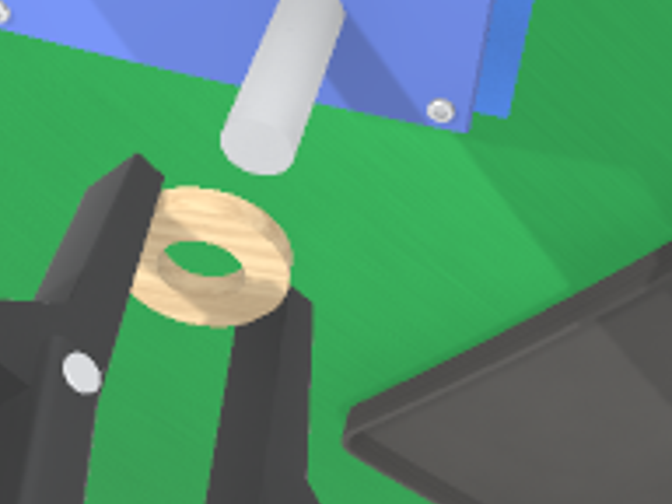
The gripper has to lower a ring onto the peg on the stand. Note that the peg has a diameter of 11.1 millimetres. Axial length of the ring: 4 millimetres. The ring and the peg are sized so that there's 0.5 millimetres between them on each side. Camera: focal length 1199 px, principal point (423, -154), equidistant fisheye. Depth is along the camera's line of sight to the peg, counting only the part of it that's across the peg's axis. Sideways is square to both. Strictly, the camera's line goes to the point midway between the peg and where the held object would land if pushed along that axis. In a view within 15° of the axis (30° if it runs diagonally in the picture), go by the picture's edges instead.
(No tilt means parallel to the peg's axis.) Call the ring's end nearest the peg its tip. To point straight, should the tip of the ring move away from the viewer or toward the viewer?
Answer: toward
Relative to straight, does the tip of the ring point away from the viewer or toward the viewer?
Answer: away
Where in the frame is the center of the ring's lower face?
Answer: (205, 247)
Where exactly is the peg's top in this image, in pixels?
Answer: (256, 147)
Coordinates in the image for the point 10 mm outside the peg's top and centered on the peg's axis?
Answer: (237, 196)
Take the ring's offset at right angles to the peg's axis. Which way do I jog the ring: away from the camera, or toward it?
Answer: toward
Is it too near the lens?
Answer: No
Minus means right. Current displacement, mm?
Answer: 1 mm
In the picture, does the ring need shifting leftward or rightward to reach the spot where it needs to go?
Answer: It needs shifting rightward.
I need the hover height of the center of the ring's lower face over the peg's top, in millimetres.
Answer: 18
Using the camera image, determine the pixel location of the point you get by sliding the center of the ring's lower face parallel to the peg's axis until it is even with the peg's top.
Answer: (241, 159)
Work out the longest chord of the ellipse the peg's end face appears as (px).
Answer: 77
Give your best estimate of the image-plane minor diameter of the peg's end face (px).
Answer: 51
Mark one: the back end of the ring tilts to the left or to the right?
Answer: right
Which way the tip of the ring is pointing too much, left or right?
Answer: It points too much to the left.
